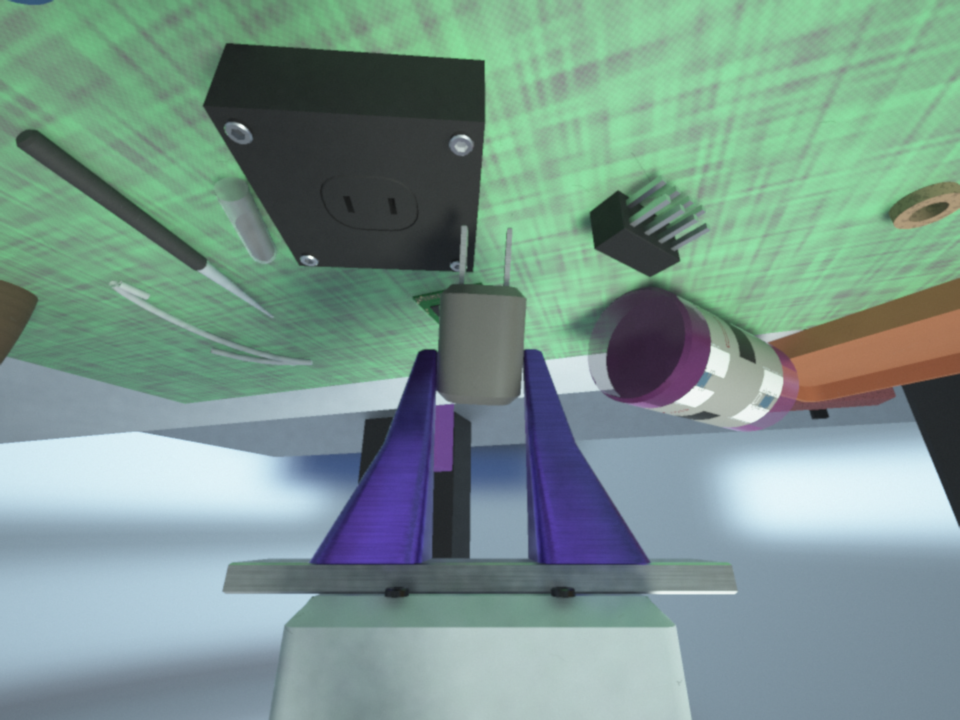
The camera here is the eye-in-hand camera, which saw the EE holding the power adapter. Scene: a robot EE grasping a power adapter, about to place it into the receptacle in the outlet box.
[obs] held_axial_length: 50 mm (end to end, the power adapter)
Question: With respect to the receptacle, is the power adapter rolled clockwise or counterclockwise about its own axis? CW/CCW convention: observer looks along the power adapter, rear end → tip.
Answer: Counterclockwise
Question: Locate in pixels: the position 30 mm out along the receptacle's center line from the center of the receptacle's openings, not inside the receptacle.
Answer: (359, 293)
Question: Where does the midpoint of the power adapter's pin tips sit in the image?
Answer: (487, 228)
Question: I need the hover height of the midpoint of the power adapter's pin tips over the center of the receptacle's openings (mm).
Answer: 9 mm
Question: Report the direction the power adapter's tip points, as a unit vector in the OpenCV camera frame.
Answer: [0.05, -0.99, -0.09]
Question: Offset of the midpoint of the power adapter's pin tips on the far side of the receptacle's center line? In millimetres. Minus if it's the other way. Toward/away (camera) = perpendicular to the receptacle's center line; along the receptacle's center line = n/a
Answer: -6
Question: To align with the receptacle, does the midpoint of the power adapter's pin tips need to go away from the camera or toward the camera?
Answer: Away
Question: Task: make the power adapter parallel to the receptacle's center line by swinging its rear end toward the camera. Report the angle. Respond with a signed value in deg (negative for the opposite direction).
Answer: +27
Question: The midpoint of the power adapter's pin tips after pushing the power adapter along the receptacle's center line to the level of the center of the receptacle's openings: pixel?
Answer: (487, 204)
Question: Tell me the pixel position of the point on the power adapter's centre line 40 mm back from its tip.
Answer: (479, 367)
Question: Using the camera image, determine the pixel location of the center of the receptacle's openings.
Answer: (370, 205)
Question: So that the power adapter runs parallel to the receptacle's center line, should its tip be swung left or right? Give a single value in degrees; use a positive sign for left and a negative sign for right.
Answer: -1
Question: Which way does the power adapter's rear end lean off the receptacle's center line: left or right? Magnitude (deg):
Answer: Right, 1 deg
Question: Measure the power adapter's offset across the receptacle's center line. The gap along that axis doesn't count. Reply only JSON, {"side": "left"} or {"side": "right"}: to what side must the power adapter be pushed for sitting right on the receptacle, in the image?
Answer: {"side": "left"}
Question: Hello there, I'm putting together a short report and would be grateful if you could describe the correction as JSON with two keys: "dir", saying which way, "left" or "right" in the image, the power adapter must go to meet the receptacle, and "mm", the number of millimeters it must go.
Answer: {"dir": "left", "mm": 34}
